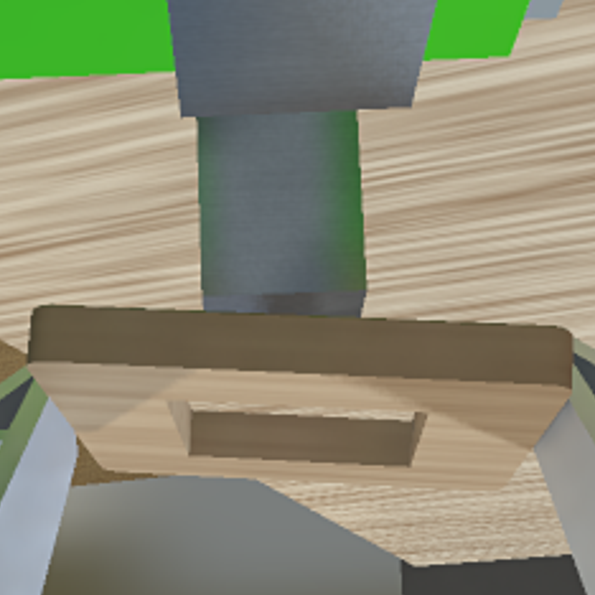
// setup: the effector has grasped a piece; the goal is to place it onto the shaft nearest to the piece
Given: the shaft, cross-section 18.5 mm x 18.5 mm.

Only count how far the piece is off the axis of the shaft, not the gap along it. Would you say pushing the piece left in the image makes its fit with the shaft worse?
No
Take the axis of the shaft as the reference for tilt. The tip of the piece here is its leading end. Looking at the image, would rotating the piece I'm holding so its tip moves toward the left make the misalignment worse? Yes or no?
No
